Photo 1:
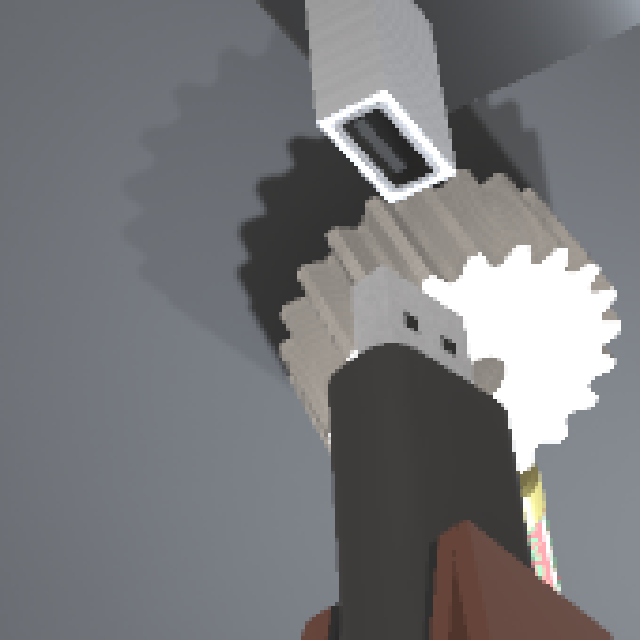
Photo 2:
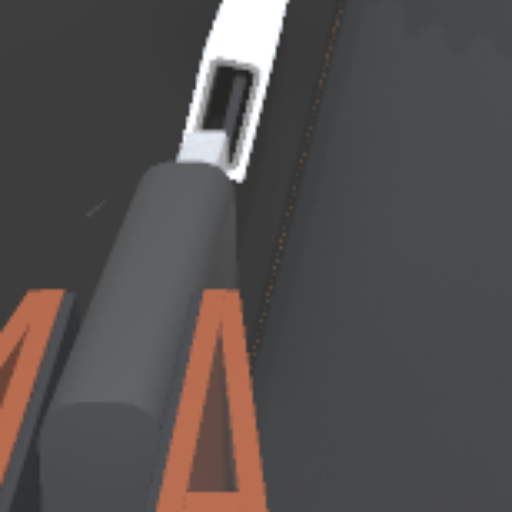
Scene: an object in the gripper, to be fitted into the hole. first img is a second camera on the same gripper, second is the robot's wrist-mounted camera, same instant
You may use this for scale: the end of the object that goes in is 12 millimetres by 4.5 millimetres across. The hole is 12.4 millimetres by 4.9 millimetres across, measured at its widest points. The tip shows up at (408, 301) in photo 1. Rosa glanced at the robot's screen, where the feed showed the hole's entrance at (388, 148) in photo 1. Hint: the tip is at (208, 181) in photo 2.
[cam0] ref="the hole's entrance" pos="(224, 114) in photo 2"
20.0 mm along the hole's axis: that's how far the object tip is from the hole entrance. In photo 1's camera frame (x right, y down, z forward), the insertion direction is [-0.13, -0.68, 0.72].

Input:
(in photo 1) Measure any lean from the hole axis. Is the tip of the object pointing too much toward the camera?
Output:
No
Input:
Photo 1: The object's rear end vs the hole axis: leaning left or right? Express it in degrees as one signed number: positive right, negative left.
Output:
-1
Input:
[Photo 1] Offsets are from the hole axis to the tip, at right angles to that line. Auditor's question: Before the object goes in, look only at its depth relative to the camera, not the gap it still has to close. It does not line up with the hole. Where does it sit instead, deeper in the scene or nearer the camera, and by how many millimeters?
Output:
Deeper in the scene, 1 mm
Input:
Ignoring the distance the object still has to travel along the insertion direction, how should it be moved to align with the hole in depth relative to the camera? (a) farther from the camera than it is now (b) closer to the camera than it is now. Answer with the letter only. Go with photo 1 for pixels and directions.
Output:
b
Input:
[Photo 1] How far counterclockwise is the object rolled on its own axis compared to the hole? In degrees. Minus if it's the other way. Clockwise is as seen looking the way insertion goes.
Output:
14
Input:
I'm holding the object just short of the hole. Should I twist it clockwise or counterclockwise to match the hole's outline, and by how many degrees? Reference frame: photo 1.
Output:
Clockwise, 14 degrees.
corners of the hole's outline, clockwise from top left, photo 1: (339, 125), (379, 106), (435, 171), (396, 188)
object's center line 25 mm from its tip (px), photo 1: (432, 516)
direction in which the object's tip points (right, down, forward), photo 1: [-0.10, -0.62, 0.78]
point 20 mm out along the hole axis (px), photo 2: (202, 187)
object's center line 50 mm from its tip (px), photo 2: (104, 503)
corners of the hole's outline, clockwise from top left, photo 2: (216, 62), (255, 71), (232, 165), (193, 156)
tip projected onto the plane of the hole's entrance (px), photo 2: (229, 108)
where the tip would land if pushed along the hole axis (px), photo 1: (388, 154)
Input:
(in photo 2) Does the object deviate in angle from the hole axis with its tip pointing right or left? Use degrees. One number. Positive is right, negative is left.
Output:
1
